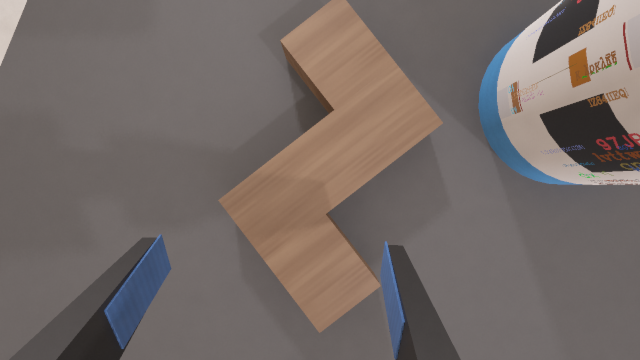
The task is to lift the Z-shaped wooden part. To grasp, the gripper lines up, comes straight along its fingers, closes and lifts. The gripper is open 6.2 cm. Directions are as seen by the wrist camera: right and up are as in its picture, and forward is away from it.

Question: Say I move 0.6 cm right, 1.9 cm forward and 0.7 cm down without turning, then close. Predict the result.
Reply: The fingers miss it, and close on air.

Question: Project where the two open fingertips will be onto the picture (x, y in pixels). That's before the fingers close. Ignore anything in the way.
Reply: (210, 260) and (389, 266)

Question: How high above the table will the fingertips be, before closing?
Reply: 2.6 cm

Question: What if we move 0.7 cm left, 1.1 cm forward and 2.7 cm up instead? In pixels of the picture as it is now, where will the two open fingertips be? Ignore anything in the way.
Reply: (162, 161) and (355, 166)

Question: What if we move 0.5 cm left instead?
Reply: (147, 252) and (363, 258)

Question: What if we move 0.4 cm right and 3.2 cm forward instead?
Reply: (217, 233) and (377, 238)

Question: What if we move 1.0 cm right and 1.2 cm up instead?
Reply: (201, 209) and (417, 215)

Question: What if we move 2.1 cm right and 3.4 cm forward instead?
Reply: (260, 232) and (419, 237)
